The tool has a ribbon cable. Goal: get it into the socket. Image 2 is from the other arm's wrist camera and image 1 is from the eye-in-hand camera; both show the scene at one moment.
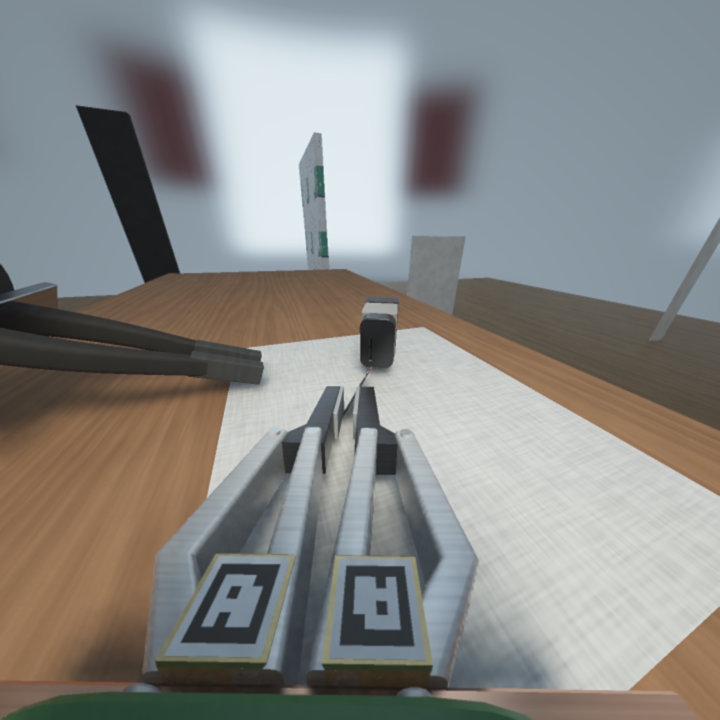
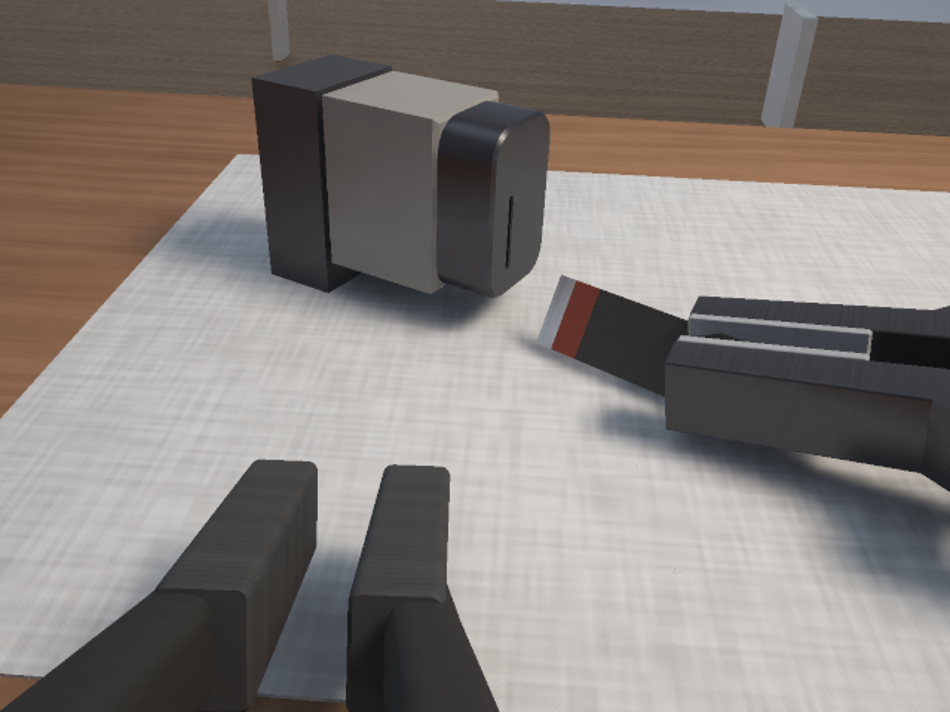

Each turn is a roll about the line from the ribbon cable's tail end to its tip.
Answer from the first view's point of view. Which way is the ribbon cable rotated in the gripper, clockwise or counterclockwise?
clockwise

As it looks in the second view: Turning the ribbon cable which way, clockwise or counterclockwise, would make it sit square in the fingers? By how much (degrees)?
29.9 degrees counterclockwise

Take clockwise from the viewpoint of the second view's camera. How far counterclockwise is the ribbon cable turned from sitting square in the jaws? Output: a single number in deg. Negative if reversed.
-29.9
